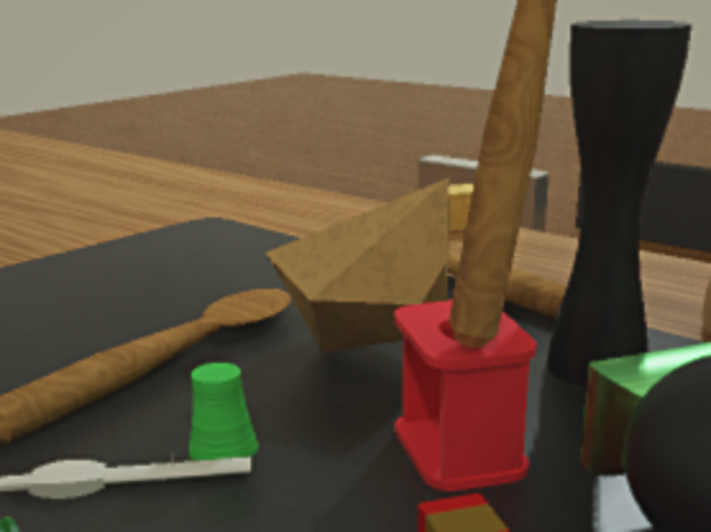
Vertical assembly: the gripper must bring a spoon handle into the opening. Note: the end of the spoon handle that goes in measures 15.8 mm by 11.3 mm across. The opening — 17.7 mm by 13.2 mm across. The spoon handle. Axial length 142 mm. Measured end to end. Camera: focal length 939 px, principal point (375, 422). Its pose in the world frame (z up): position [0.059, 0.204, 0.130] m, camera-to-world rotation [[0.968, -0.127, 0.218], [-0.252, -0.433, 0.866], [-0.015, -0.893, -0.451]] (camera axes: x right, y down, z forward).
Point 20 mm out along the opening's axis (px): (467, 257)
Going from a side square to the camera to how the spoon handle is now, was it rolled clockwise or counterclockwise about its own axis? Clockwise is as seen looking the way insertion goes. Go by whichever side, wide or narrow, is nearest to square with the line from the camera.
Counterclockwise
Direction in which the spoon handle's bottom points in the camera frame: [-0.14, 0.90, 0.41]
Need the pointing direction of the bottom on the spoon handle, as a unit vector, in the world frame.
[-0.16, 0.00, -0.99]
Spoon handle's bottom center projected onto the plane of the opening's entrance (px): (469, 347)
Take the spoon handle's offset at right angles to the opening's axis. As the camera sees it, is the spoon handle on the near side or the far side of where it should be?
the near side
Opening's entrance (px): (465, 329)
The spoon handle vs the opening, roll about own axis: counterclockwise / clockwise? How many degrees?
Clockwise, 5°
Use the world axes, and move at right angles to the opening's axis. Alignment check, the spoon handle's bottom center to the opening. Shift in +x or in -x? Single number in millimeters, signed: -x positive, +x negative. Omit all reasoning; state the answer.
-3.1
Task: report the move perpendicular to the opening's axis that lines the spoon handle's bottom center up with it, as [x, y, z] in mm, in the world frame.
[3.1, 12.4, 0.0]
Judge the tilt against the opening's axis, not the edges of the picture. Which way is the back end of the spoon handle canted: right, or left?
It's canted right.
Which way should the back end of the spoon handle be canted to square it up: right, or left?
It should be canted left.
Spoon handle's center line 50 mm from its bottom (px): (509, 141)
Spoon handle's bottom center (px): (470, 341)
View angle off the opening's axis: 69°
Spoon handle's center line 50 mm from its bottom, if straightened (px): (476, 140)
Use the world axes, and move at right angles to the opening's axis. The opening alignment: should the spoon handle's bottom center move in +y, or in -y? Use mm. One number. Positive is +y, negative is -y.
12.4
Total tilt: 9°
